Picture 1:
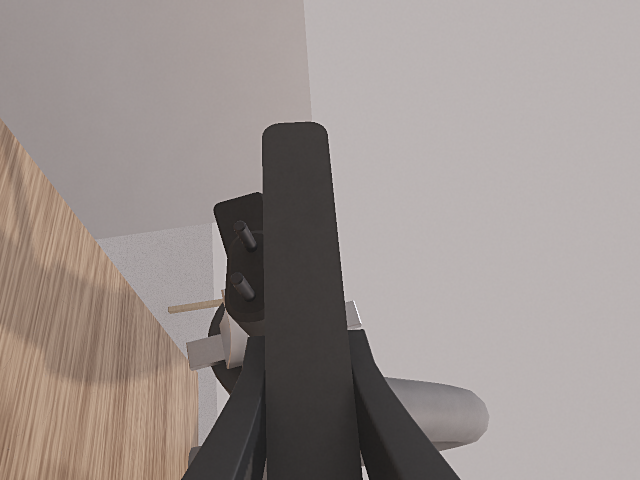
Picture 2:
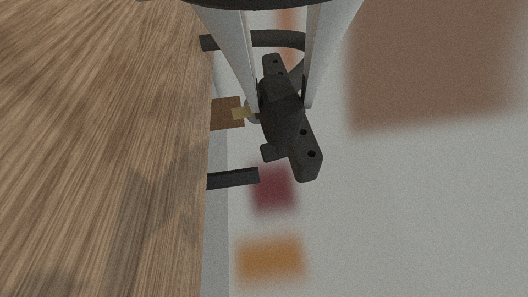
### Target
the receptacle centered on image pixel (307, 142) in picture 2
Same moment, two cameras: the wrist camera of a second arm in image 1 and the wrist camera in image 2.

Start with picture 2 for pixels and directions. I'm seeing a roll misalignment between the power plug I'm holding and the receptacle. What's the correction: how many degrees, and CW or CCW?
2° CW
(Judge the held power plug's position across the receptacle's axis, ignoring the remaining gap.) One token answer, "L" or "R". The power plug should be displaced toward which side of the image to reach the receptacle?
R
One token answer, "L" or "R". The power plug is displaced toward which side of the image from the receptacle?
L
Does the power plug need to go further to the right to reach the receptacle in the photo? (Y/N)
Y
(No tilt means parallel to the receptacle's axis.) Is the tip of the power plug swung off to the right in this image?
No.
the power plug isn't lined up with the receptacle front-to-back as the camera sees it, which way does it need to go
back, away from the camera
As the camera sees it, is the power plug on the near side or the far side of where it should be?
the near side
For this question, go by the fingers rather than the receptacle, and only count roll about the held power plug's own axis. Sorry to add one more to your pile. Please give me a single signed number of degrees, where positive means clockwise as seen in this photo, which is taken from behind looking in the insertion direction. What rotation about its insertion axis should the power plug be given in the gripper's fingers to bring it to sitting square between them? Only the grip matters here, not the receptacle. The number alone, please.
14
